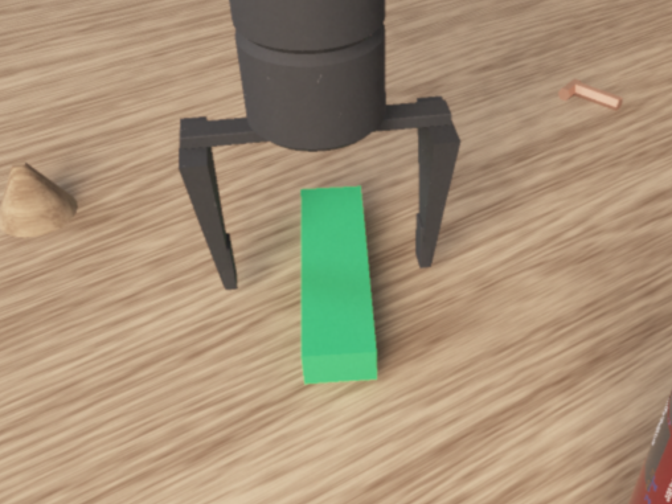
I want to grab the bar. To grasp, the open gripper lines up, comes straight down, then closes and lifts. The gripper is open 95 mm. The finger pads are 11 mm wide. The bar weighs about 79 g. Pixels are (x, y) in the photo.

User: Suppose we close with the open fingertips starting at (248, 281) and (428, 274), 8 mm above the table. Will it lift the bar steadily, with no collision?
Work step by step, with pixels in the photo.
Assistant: Way in: clear.
The fingers overlap it by 11 mm from their tips.
Width at the pads: 34 mm
Once gripped, the pads press on it head-on.
Weight: about 79 g
Center of mass: (335, 275), 0 mm horizontally from the middle of where it's gripped
The pads can hold that.
Answer: Yes.
